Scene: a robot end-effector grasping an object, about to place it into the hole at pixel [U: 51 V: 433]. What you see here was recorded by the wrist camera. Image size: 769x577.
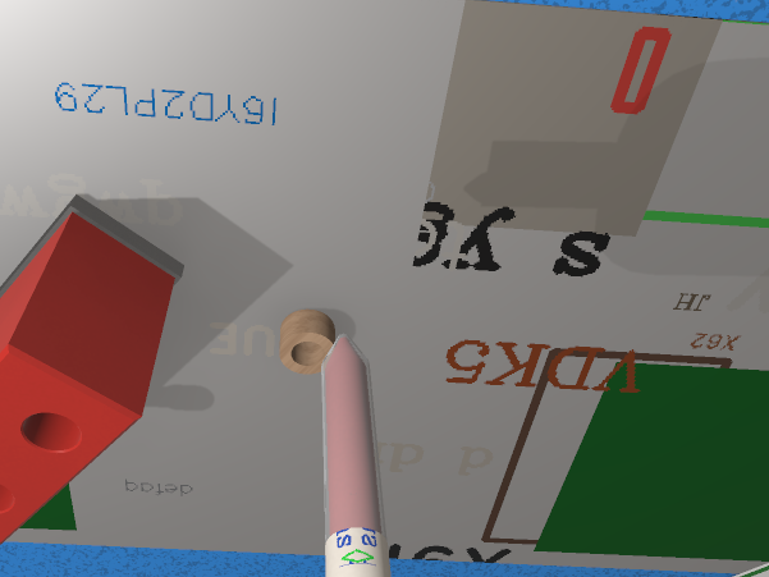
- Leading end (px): [343, 337]
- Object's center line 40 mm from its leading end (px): [355, 529]
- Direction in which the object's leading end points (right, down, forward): [0.00, -0.58, 0.82]
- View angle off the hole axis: 52 degrees
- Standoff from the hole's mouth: 0.1 mm
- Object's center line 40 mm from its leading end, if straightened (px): [355, 529]
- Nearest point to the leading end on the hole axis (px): [51, 433]
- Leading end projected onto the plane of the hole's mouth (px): [343, 337]
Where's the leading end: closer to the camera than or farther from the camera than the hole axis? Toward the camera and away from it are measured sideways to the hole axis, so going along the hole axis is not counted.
Closer
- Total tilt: 0 degrees
